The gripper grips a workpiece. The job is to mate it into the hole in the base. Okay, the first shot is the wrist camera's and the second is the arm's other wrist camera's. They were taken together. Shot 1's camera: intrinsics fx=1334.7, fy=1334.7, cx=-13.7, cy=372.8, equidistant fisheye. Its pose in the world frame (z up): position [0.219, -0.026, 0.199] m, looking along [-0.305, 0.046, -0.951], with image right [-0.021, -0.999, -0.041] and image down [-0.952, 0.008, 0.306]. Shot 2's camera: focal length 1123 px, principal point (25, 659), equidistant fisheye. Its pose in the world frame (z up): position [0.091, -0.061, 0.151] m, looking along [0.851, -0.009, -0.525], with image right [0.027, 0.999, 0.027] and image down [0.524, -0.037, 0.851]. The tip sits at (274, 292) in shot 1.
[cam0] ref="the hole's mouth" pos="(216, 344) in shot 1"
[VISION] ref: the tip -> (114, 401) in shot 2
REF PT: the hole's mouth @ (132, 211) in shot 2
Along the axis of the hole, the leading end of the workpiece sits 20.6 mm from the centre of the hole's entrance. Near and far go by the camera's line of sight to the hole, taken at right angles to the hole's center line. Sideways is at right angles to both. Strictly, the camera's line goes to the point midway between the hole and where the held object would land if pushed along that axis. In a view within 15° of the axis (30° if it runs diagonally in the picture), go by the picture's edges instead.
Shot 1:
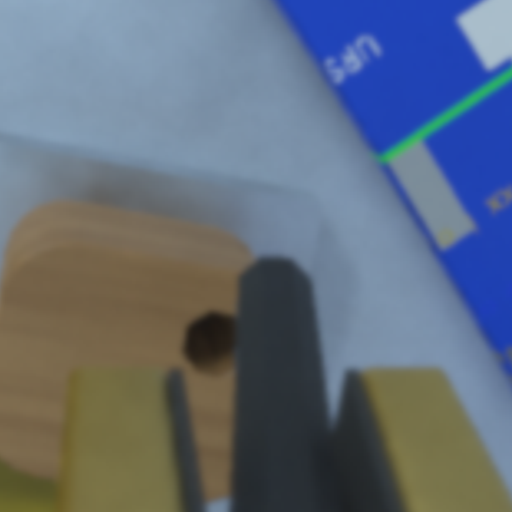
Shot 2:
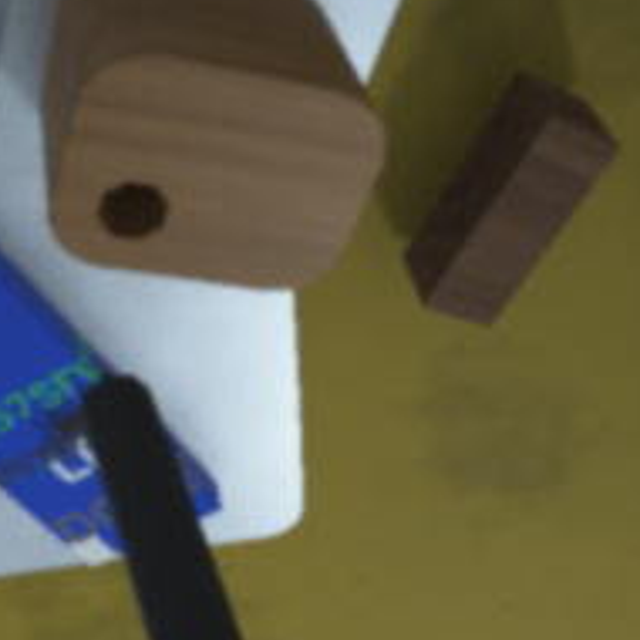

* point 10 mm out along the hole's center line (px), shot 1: (226, 368)
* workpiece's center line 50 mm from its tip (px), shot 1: (283, 501)
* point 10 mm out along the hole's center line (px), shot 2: (141, 261)
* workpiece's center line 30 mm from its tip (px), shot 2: (182, 602)
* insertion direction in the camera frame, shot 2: [-0.03, -0.85, 0.53]
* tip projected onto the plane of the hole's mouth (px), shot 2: (101, 288)
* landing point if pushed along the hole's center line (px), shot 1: (246, 250)
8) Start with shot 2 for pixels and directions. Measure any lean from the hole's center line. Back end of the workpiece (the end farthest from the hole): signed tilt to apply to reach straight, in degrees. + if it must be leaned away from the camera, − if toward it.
3°
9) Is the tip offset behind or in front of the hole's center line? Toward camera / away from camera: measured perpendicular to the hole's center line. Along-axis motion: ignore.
behind
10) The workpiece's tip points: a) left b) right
a
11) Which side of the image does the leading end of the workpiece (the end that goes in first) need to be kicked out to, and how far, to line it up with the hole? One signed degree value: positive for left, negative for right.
-9°
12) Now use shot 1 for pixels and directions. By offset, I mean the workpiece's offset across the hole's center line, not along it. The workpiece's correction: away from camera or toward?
Away from the camera.
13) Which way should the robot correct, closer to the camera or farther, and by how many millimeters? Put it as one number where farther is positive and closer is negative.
+9 mm
